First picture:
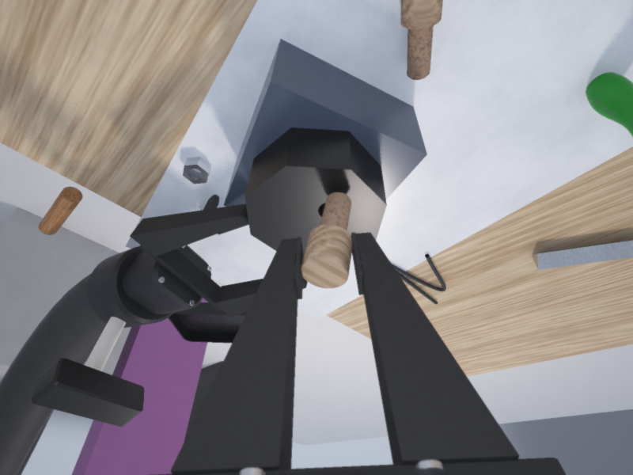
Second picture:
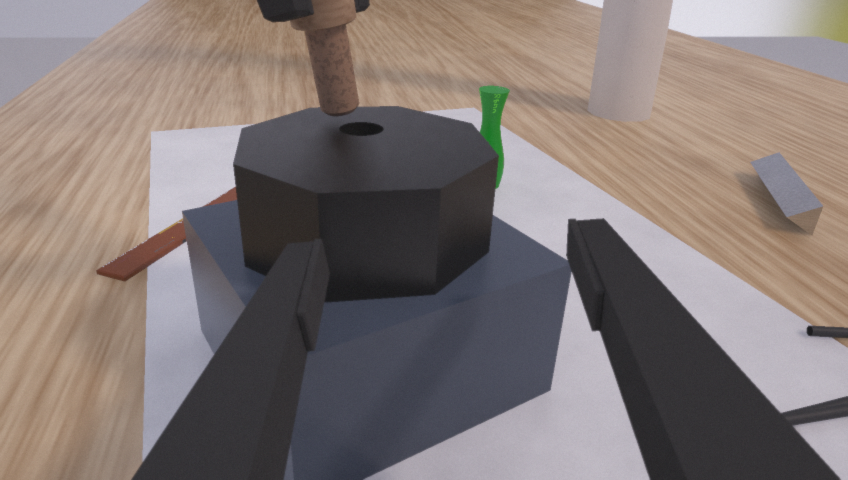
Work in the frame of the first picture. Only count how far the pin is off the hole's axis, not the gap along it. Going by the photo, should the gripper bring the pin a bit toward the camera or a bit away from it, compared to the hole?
A bit away from the camera, 11.4 mm.
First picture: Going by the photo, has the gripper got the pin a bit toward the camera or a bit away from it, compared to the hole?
A bit toward the camera, 11.4 mm.
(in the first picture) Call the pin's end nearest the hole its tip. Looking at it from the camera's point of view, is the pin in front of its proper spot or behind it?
front
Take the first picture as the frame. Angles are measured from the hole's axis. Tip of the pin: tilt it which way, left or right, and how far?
8° to the left
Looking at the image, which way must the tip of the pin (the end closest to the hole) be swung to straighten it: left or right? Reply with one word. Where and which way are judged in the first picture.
left
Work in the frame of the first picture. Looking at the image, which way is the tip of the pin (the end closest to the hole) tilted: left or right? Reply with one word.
right
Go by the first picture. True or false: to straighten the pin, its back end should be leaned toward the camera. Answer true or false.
false
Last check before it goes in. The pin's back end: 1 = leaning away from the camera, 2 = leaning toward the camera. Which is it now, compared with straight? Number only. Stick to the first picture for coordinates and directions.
2
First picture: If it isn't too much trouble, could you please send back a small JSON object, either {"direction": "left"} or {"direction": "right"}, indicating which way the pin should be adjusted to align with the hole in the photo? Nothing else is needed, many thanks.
{"direction": "left"}
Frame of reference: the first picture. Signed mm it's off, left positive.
-4.4 mm
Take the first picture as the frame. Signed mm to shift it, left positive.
4.4 mm
